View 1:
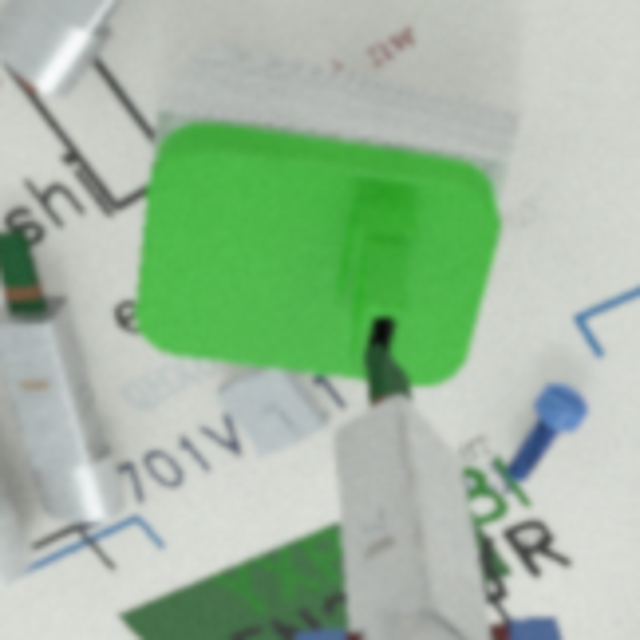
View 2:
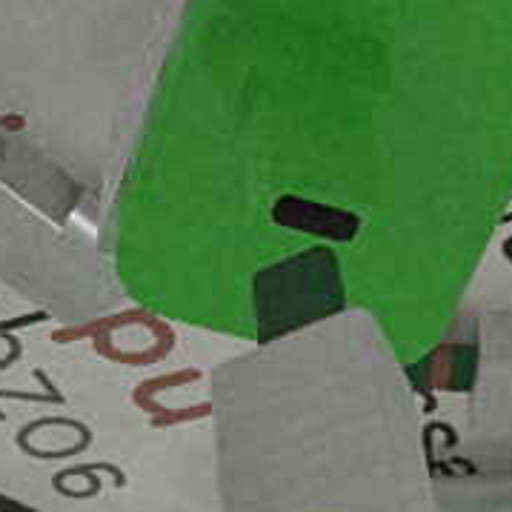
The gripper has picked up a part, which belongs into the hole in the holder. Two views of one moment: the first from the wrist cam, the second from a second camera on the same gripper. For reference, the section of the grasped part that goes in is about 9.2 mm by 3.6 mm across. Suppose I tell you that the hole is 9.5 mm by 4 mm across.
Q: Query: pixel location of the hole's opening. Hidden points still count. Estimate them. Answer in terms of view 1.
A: (380, 341)
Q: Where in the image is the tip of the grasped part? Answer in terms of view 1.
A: (386, 366)
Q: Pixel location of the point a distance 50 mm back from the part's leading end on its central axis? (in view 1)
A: (419, 605)
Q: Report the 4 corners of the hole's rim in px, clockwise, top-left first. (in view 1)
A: (373, 314), (398, 317), (386, 367), (362, 363)
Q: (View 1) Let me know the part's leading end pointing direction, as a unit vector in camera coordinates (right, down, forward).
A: [-0.11, -0.70, 0.71]
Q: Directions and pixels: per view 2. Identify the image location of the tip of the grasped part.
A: (294, 270)
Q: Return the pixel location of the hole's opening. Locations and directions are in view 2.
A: (315, 218)
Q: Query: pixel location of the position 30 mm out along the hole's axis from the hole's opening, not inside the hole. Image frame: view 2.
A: (327, 396)
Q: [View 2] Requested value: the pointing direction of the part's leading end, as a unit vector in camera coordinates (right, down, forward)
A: [-0.10, -0.63, 0.77]
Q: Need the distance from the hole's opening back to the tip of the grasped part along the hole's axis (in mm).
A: 11.0 mm
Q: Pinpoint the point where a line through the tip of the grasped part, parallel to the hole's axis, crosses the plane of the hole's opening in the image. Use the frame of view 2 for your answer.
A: (291, 209)
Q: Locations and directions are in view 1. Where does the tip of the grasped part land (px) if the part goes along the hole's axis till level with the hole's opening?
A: (384, 326)
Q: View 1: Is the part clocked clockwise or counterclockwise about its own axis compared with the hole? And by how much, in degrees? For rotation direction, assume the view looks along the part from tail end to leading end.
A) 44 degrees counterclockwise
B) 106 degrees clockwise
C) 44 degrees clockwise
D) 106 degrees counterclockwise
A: A
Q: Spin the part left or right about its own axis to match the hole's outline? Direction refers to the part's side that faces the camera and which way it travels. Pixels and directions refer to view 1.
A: Right
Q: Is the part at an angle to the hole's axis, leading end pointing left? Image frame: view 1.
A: Yes
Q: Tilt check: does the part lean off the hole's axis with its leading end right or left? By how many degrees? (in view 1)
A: Left, 3 degrees
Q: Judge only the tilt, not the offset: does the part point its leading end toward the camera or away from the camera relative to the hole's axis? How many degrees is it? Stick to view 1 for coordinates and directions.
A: Toward, 2 degrees
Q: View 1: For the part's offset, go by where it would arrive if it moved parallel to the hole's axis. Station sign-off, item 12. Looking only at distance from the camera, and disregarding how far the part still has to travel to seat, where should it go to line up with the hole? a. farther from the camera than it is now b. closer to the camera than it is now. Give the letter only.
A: a
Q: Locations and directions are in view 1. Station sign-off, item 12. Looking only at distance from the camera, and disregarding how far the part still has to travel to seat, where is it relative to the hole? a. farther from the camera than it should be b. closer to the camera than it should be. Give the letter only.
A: b
